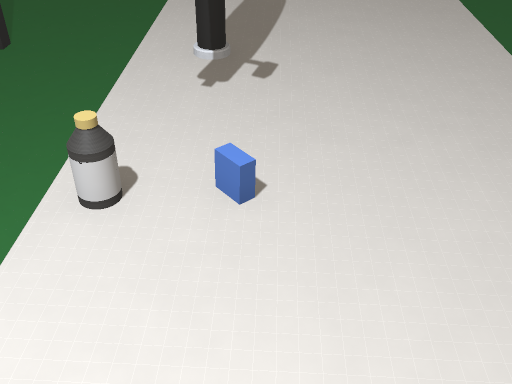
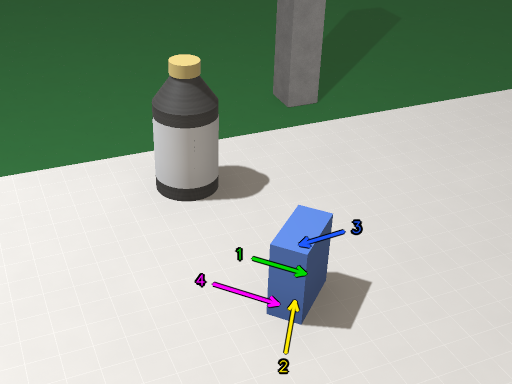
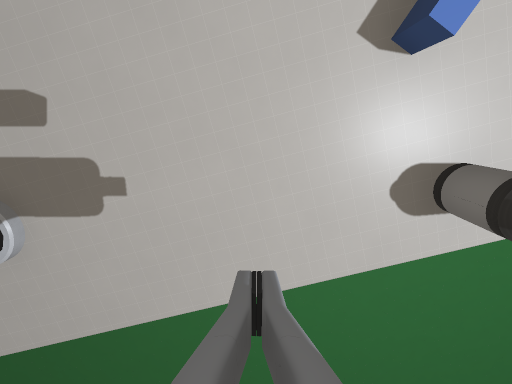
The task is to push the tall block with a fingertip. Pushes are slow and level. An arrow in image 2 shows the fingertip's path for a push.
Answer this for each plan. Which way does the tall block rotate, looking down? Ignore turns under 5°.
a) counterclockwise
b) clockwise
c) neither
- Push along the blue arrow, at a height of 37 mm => a
